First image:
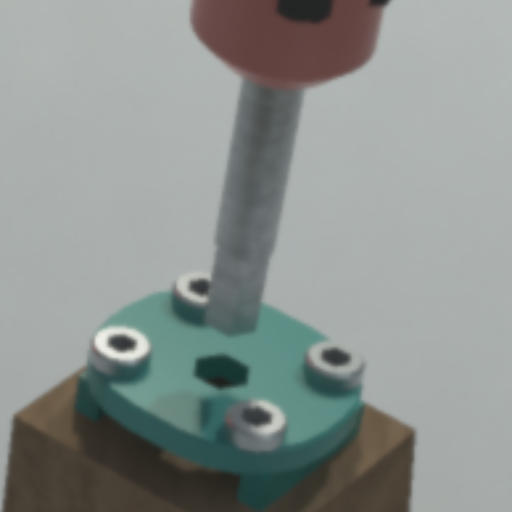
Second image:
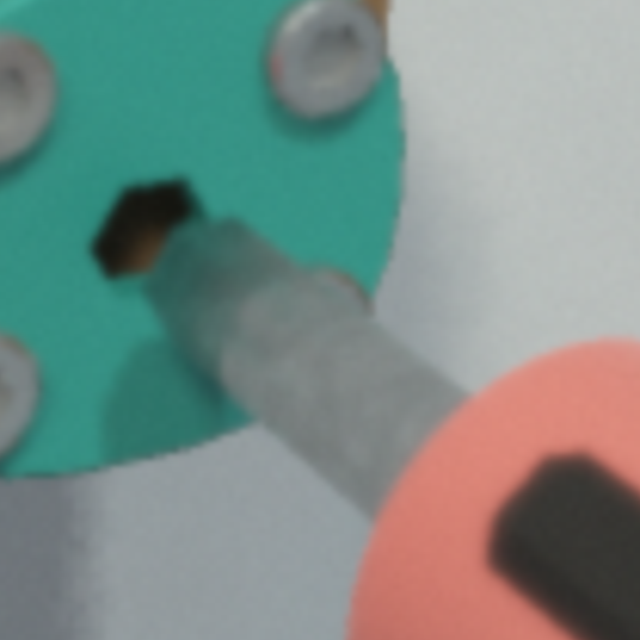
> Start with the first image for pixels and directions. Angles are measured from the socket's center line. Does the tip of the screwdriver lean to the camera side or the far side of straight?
It leans to the far side, by 3.5°.
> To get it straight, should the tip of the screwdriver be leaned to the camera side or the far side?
Lean it 3.5° to the camera side.
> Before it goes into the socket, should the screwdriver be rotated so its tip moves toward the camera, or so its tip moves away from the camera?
It should be rotated so its tip moves toward the camera.
